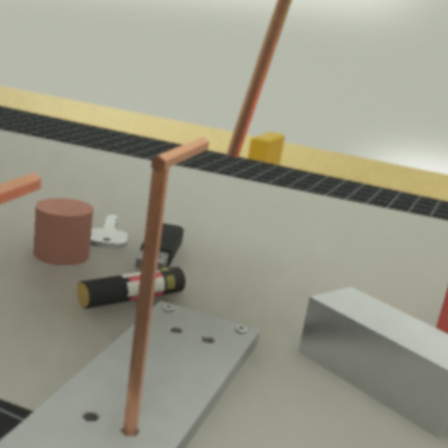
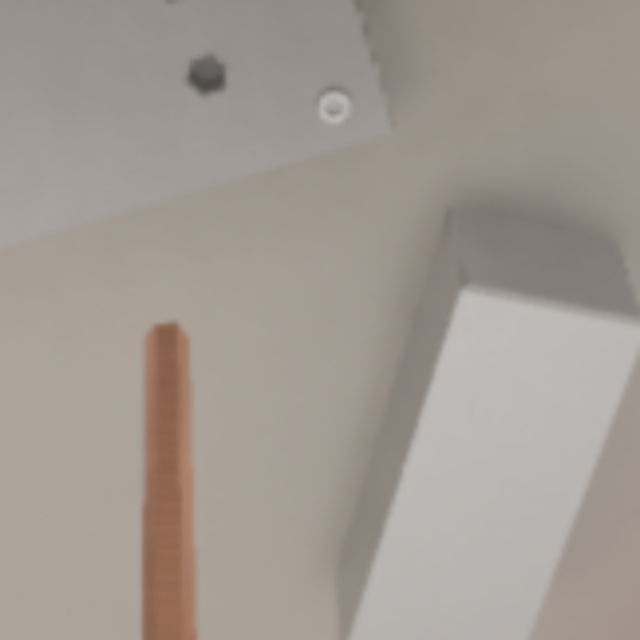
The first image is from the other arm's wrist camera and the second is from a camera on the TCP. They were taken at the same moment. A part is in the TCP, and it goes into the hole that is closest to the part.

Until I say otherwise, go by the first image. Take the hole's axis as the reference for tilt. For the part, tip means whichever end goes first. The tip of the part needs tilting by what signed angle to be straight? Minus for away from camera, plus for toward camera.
+2.5°
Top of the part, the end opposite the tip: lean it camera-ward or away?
Away
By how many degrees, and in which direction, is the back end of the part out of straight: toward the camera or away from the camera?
2.5°, toward the camera
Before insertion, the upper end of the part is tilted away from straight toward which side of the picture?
Right
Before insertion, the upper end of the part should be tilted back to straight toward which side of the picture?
Left
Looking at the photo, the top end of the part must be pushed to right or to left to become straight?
left
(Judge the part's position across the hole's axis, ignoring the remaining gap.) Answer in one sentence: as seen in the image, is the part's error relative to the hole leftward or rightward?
Its error is leftward.
